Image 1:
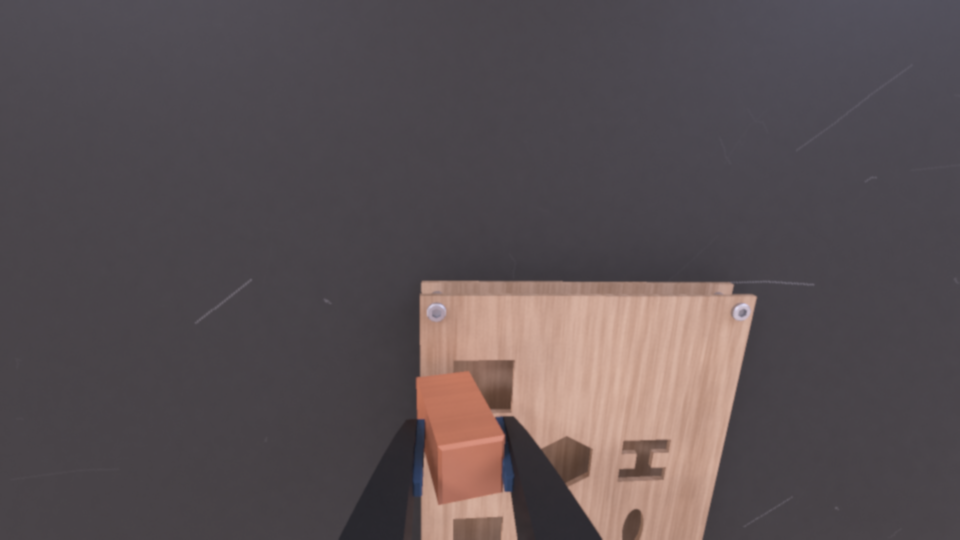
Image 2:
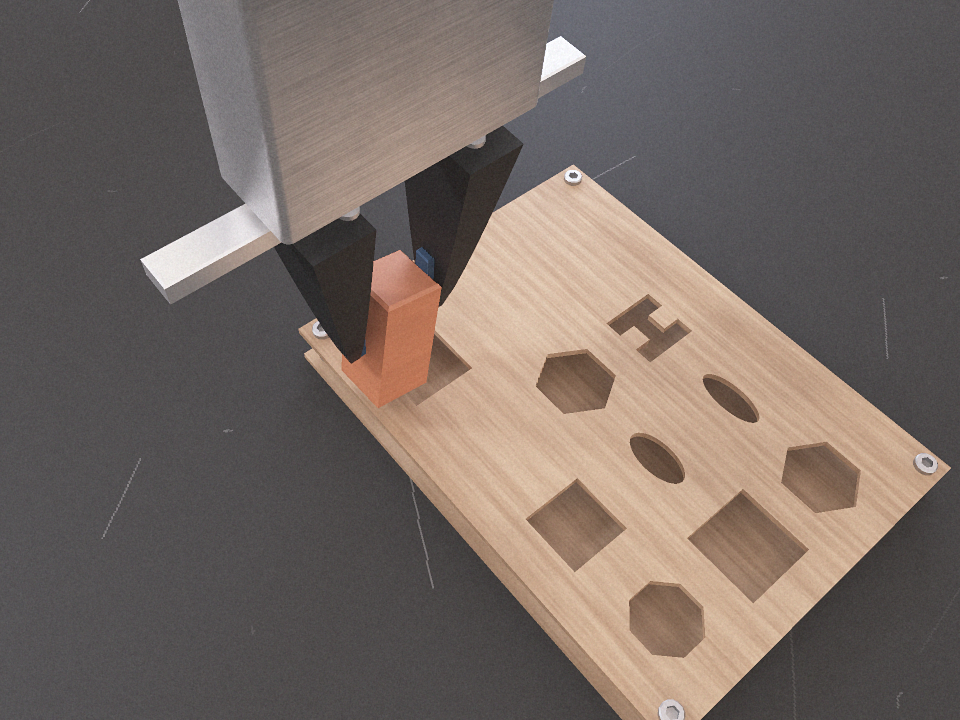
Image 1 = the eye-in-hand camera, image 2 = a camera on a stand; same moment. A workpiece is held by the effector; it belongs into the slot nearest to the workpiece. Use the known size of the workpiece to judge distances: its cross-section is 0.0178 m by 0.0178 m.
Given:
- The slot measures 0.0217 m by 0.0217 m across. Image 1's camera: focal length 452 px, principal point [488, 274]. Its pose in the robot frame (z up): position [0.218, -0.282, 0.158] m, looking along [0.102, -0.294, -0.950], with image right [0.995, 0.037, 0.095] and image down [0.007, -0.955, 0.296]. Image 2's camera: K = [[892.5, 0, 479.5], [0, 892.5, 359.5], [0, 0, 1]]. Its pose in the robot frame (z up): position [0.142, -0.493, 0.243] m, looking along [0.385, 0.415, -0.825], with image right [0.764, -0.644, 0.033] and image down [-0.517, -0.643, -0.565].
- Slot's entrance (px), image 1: [483, 387]
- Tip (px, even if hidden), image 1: [442, 396]
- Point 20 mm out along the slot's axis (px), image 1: [488, 421]
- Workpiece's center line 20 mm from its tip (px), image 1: [455, 429]
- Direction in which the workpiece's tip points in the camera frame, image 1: [-0.29, -0.25, 0.93]
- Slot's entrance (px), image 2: [422, 363]
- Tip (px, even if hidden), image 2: [383, 378]
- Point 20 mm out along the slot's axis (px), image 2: [421, 324]
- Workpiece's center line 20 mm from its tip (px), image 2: [388, 330]
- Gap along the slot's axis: 5.6 mm
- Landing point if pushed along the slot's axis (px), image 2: [384, 388]
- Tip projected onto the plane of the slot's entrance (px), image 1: [442, 388]
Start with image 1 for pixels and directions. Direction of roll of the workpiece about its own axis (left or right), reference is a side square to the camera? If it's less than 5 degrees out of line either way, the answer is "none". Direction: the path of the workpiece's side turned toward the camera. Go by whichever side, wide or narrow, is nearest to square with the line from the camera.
Right
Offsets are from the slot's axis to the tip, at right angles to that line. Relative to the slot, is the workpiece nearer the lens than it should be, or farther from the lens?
Nearer
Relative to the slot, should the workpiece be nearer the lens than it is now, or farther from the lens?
Farther
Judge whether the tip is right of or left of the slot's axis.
Left
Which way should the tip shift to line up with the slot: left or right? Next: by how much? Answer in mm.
Right, 14.4 mm
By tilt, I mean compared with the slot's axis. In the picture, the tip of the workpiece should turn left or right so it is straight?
right
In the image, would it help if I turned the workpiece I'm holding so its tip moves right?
Yes
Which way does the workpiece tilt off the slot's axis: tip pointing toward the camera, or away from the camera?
Away
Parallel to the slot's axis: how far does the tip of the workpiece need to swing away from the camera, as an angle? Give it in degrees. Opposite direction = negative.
-2
